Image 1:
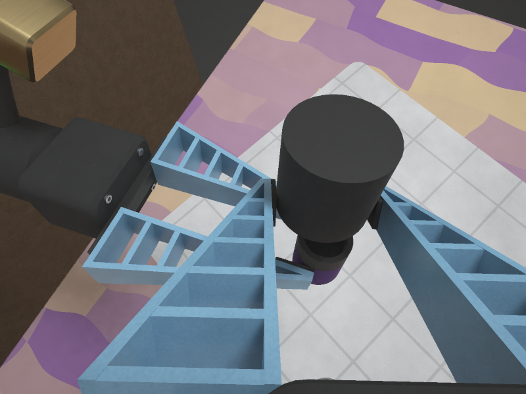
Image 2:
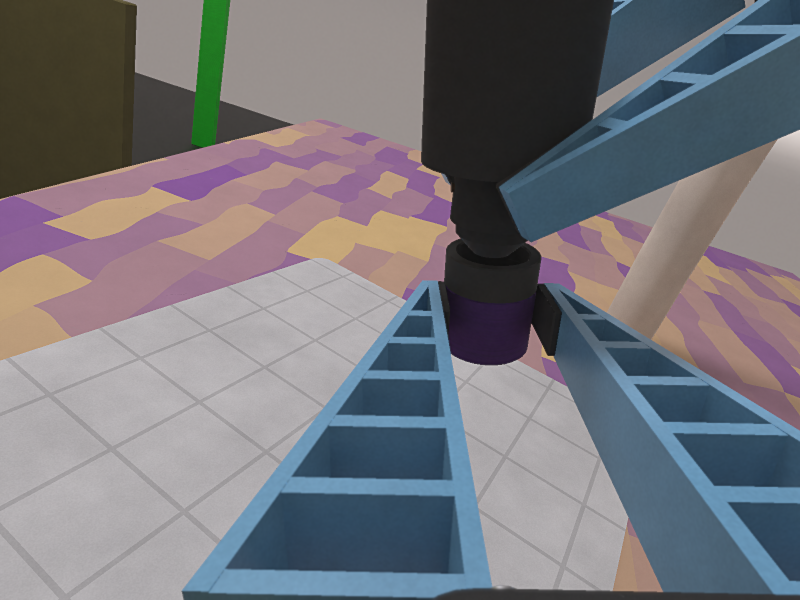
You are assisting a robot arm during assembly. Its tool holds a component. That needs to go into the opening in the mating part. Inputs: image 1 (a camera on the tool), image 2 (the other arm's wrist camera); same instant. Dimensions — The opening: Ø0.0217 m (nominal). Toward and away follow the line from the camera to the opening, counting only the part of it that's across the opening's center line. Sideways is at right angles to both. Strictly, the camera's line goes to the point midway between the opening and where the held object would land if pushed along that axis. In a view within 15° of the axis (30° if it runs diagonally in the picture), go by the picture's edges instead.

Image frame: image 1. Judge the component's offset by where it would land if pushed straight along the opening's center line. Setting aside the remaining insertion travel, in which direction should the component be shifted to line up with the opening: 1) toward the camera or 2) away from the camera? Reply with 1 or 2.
1

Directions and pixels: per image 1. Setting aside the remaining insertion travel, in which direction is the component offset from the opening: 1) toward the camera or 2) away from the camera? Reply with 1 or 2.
2

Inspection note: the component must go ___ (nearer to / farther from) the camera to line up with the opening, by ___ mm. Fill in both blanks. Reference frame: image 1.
Nearer to, 2 mm

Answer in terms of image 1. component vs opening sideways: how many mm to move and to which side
7 mm, right

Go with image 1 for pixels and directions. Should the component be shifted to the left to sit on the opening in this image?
No

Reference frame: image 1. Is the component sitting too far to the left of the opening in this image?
Yes
